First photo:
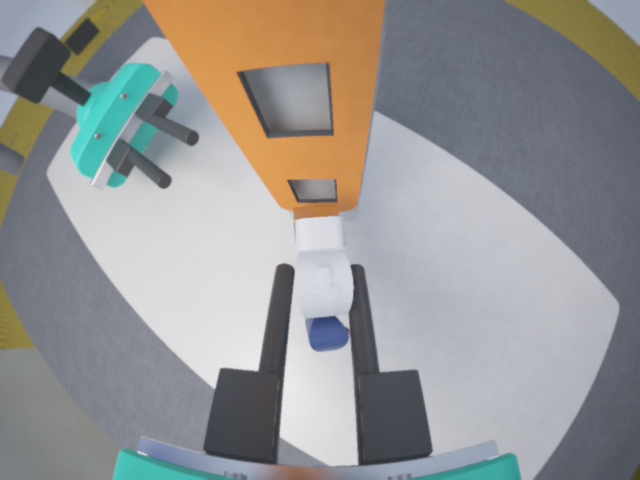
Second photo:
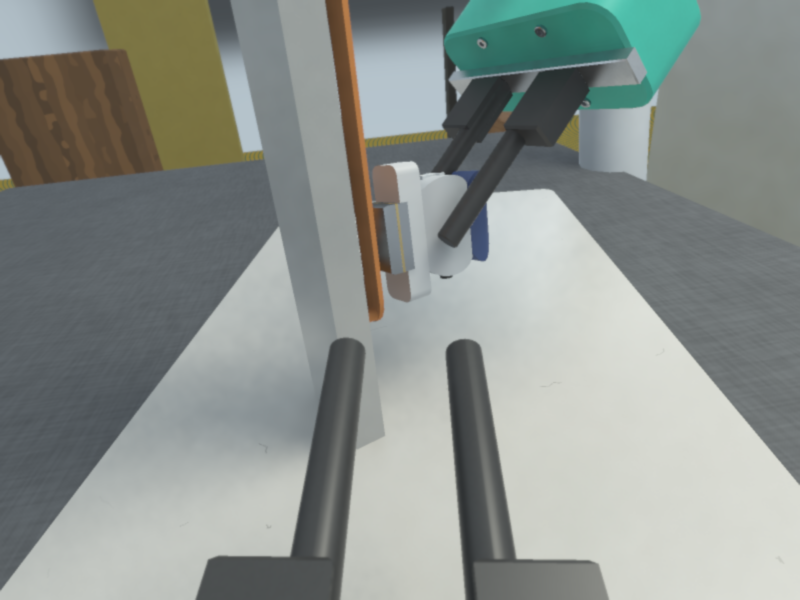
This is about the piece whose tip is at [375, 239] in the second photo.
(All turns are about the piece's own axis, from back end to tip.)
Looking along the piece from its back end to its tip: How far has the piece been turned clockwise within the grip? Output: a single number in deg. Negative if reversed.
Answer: 5
